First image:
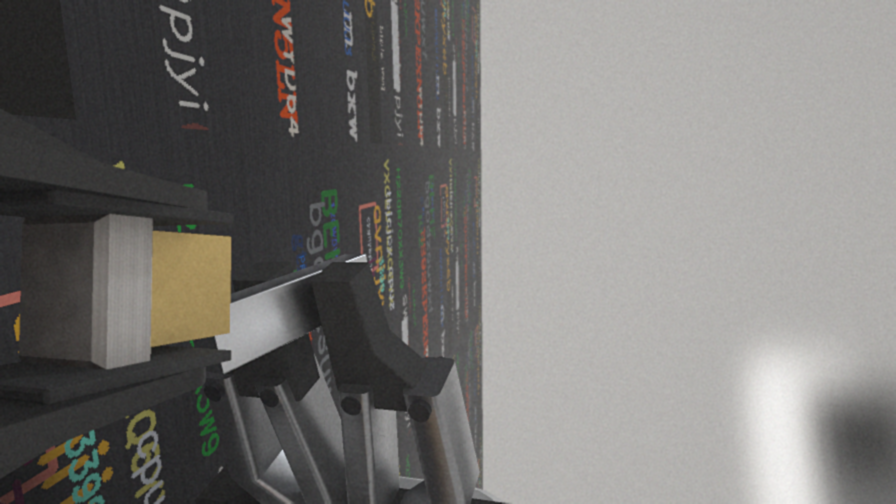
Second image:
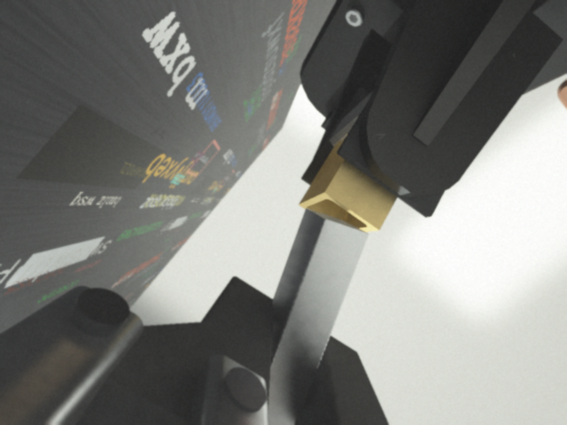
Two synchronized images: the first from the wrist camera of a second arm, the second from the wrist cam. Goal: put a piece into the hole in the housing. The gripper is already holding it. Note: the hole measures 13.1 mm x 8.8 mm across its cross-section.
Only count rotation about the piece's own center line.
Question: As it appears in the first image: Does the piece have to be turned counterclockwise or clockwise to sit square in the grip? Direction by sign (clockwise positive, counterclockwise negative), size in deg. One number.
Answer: 4
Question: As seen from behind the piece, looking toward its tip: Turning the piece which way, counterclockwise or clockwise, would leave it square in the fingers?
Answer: Counterclockwise
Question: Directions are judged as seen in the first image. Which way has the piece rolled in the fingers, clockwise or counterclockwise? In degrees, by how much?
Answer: 4° counterclockwise
